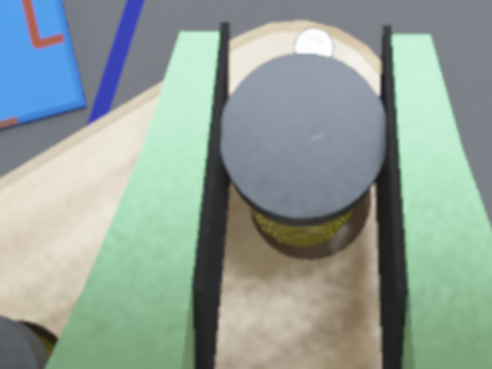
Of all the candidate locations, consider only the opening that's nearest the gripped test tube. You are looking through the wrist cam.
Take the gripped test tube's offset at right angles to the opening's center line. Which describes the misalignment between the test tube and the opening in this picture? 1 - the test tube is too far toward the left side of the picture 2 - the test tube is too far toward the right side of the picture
1

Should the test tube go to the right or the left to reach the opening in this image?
The right
